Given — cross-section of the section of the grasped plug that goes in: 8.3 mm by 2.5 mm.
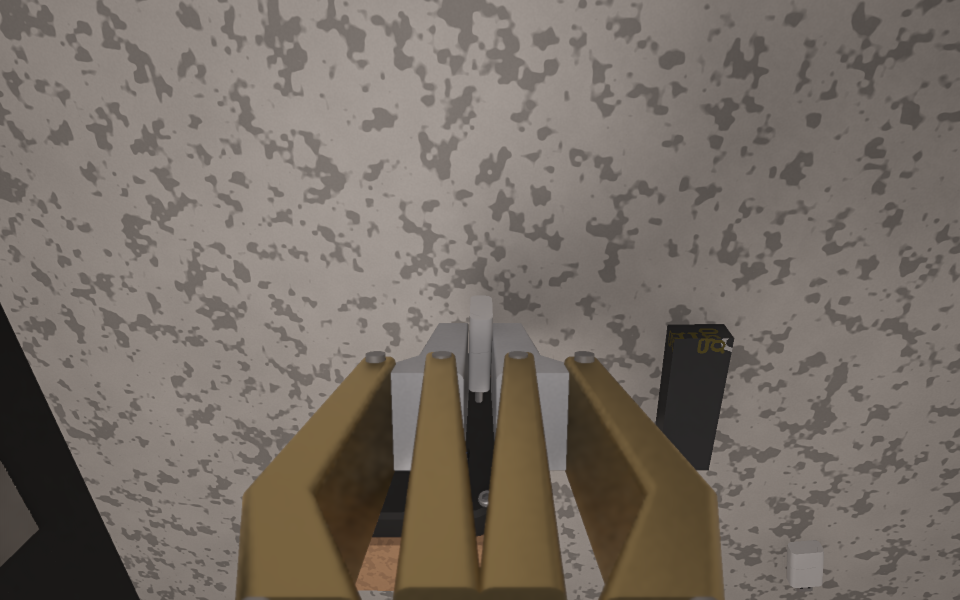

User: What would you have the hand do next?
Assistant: Tilt the grasped plug's rear end 8° left and 3° farther from the camera, pivoting on its tip. Roll it 5° clockwise, as seen from its rear end. Move the grasped plug 7.8 mm left and 10.8 mm closer to the camera. Then slide it straight in.
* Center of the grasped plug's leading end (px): x=478, y=394
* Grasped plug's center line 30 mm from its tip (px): x=481, y=317
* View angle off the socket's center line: 46°
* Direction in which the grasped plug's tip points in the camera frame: [-0.03, 0.88, 0.48]
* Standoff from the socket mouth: 15.8 mm
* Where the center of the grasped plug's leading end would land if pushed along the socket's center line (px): x=483, y=431
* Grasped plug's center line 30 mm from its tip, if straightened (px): x=467, y=316
